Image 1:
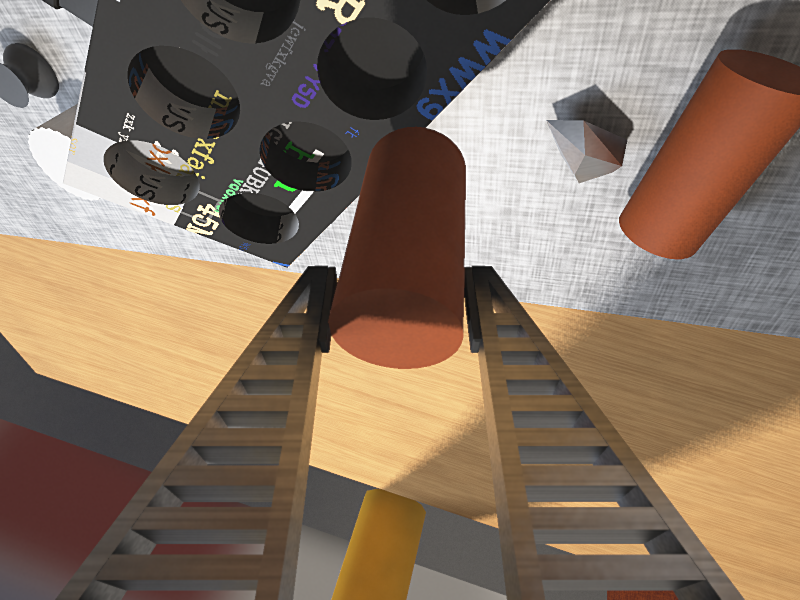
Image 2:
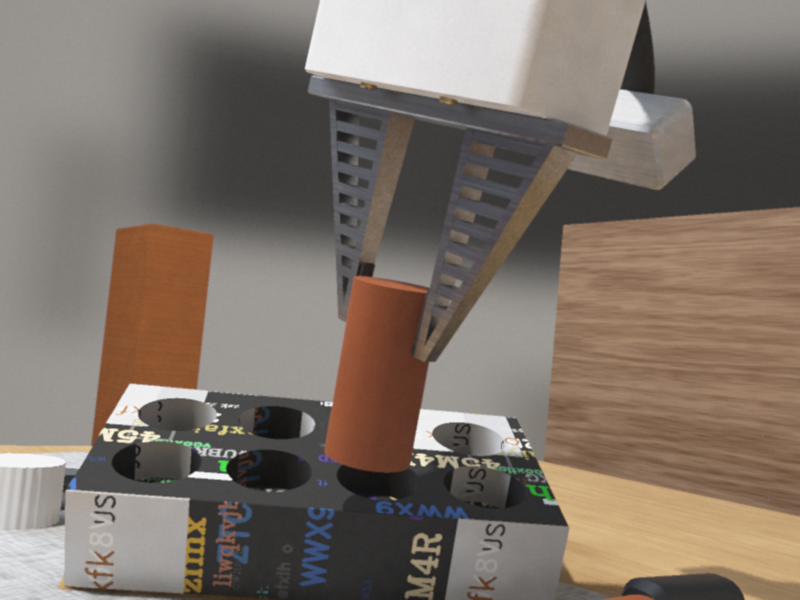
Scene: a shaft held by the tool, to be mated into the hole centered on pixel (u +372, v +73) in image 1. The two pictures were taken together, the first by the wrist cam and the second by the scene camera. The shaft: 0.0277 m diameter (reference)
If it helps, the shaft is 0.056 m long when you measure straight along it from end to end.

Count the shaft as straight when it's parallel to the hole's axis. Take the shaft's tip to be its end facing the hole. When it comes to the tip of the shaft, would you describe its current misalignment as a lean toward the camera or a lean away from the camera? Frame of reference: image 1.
Away
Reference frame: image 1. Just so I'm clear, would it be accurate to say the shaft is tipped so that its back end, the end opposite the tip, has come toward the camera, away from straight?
Yes
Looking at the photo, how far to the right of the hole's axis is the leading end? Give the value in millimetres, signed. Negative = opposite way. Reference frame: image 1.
12.3
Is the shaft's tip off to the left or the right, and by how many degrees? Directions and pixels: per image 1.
The right, 6°
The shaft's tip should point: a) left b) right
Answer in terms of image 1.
a
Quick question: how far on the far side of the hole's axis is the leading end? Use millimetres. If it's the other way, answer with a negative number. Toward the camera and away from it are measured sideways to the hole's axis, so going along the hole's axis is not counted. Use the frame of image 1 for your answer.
17.5
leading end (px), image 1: (416, 172)
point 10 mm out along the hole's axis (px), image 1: (371, 97)
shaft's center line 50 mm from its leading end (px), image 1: (398, 311)
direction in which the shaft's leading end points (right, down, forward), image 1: [0.10, -0.77, 0.63]
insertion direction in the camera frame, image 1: [0.00, -0.86, 0.51]
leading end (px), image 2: (367, 456)
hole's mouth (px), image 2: (378, 478)
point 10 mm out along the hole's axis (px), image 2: (382, 452)
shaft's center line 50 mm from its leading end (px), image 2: (394, 302)
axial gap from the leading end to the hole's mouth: 18.3 mm
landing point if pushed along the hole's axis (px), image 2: (361, 507)
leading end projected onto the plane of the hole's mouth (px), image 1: (415, 128)
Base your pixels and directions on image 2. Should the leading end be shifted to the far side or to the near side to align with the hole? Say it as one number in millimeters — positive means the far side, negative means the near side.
20.9
